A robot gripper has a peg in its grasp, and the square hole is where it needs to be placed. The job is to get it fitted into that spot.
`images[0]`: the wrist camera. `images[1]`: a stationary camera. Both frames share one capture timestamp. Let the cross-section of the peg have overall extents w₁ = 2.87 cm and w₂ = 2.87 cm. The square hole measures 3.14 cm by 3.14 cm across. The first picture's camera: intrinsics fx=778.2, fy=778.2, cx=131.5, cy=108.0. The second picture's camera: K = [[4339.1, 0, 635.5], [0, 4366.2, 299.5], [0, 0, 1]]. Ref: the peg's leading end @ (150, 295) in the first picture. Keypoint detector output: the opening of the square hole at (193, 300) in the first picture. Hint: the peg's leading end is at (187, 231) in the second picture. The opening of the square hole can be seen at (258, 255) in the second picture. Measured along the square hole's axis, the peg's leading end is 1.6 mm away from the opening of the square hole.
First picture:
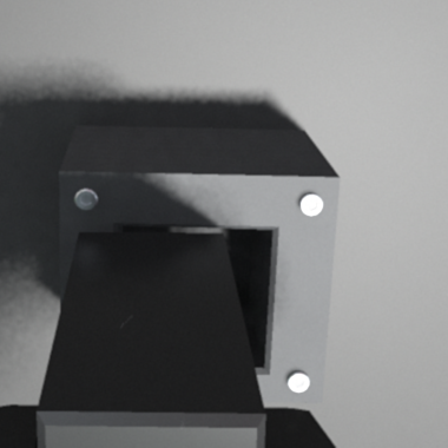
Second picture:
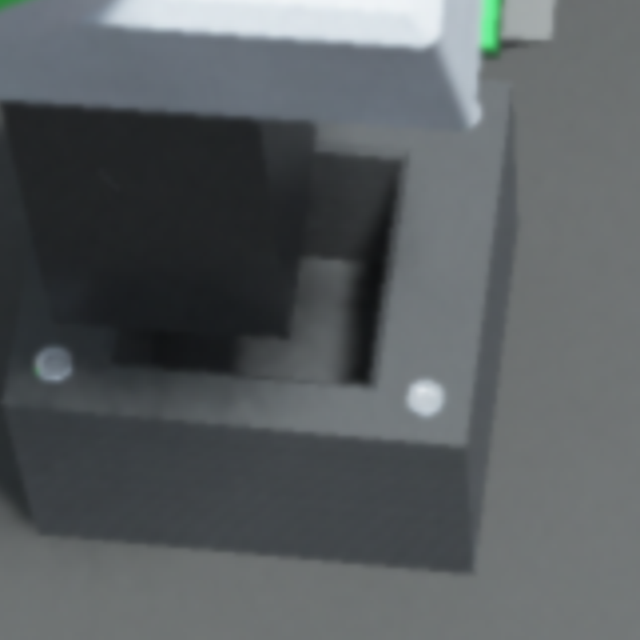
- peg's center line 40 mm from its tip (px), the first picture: (150, 415)
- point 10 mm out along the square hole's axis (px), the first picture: (196, 324)
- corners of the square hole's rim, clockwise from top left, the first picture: (118, 227), (273, 231), (265, 370), (116, 366)
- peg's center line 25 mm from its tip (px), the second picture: (168, 126)
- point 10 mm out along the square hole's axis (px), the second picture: (252, 215)
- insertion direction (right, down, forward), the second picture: [-0.01, 0.47, 0.88]
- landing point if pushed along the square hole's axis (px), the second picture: (188, 237)
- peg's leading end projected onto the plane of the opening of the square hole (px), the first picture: (150, 292)
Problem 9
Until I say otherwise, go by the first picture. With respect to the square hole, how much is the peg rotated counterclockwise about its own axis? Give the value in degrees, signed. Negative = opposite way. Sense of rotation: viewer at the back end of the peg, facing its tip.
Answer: 1.1
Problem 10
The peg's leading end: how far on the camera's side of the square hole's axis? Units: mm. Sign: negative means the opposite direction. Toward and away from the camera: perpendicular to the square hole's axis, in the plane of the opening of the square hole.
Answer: 2
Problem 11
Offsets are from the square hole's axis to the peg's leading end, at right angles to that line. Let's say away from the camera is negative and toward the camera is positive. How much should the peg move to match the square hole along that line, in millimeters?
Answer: -2 mm
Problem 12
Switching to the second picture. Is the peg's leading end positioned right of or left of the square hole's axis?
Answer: left
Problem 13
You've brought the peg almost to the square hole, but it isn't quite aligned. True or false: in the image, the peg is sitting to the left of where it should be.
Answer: True
